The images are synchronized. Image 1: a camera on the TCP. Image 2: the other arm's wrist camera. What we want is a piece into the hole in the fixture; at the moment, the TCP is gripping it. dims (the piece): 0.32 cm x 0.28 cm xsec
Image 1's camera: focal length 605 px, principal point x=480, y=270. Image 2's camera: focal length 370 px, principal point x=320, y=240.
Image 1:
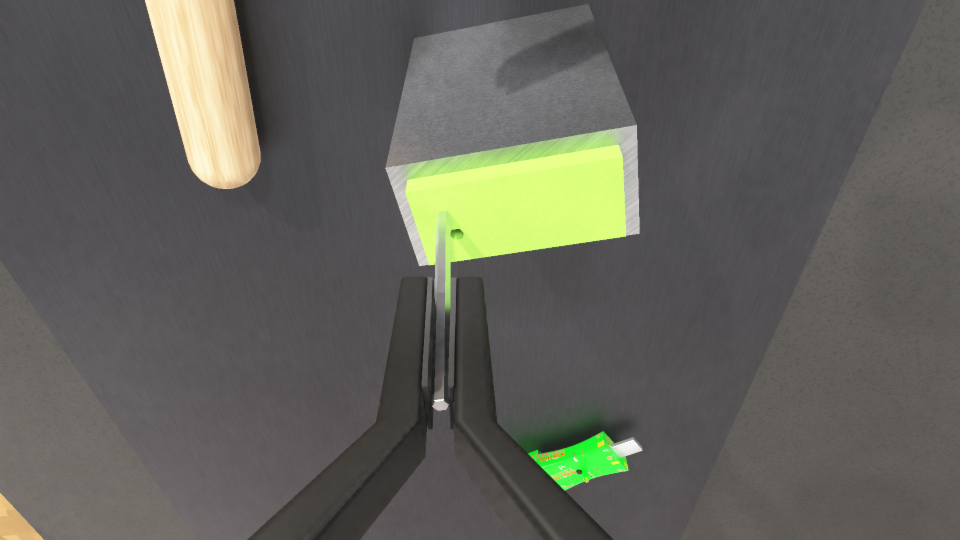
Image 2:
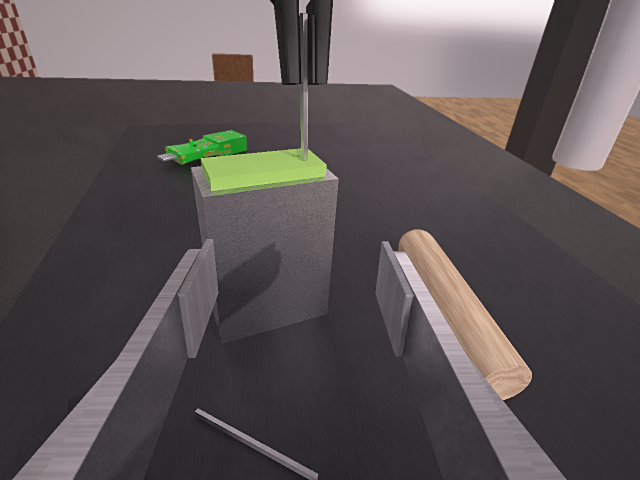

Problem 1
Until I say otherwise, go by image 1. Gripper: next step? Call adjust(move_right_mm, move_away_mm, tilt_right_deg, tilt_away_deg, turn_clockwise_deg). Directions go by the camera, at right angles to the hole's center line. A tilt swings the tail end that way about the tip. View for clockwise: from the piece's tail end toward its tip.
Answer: adjust(3.4, 5.5, -2, 1, -4)
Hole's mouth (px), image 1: x=456, y=234
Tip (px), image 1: x=443, y=215
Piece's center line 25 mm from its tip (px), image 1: x=442, y=287
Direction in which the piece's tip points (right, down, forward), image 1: [-0.04, -0.64, 0.76]
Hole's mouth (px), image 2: x=295, y=155
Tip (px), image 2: x=304, y=159
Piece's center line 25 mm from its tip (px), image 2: x=304, y=99
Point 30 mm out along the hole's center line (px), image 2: x=296, y=82
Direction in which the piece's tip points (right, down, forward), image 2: [-0.02, 0.82, 0.57]
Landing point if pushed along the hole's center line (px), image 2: x=304, y=160
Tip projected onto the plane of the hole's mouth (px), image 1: x=443, y=214
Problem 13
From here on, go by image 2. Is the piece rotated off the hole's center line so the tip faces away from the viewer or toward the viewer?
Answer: Away
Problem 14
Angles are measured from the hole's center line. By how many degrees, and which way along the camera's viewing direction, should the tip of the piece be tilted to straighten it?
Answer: 2° toward the camera
